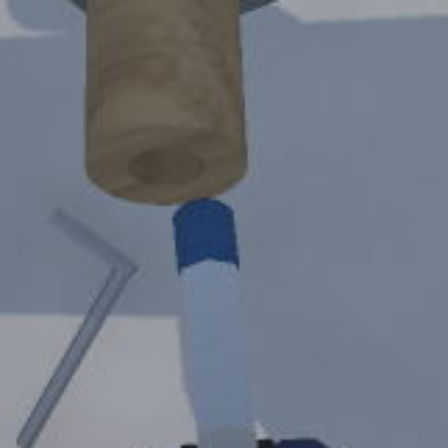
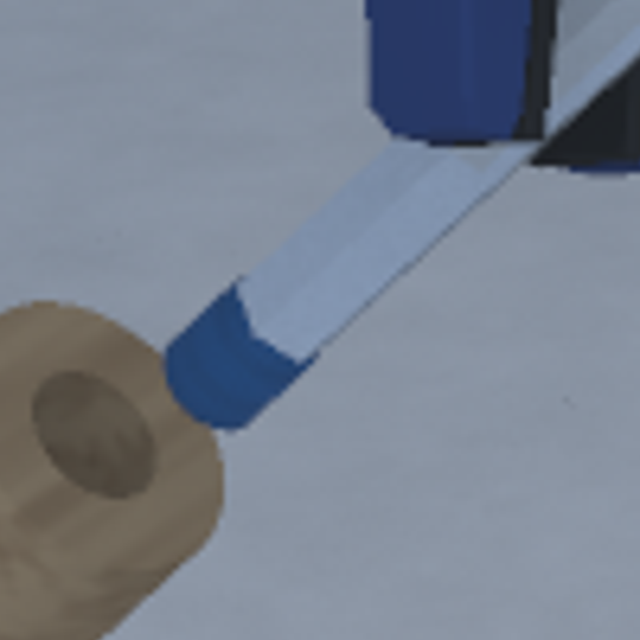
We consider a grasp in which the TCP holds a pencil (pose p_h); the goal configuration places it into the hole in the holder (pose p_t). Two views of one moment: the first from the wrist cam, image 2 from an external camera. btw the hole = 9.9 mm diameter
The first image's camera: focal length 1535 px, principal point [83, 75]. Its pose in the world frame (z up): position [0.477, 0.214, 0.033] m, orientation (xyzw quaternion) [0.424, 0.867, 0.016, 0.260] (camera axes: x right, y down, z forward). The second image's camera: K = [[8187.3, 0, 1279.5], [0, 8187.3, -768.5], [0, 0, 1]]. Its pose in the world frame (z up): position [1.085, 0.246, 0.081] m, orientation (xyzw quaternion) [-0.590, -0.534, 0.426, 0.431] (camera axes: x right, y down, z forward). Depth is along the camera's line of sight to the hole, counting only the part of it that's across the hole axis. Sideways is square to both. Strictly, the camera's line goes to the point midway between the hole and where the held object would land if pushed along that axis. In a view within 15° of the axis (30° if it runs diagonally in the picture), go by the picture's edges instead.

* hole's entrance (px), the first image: [166, 166]
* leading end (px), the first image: [202, 209]
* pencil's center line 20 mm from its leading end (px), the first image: [217, 355]
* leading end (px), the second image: [200, 391]
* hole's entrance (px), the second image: [95, 434]
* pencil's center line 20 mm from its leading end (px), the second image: [382, 223]
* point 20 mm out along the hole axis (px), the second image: [264, 275]
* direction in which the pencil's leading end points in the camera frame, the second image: [-0.66, 0.62, 0.43]
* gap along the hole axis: 6.3 mm
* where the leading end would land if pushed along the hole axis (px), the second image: [147, 440]
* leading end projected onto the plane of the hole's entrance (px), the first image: [200, 166]
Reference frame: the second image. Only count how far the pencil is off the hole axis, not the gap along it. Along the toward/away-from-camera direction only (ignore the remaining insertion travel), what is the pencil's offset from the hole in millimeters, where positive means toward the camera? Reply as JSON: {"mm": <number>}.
{"mm": -3.5}
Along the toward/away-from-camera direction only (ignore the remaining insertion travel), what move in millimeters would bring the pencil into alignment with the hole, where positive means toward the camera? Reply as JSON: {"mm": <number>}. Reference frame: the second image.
{"mm": 3.5}
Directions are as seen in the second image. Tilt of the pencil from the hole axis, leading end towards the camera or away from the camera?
towards
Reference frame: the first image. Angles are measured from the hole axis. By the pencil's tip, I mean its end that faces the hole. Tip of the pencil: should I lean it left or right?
Right.
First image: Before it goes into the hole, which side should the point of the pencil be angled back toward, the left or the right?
It should be angled back toward the right.
